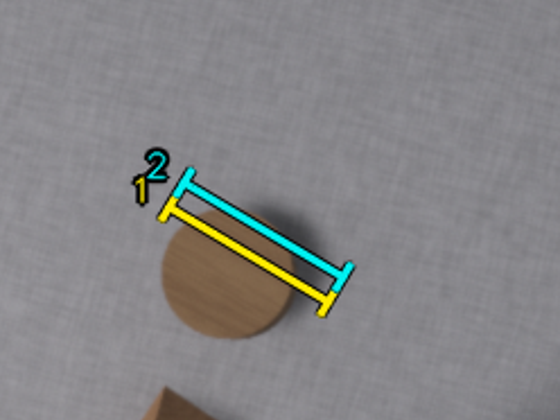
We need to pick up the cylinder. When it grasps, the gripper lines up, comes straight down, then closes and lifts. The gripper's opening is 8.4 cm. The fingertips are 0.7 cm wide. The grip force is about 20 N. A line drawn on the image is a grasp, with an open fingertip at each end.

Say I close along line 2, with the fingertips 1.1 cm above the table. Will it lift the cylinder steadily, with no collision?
No
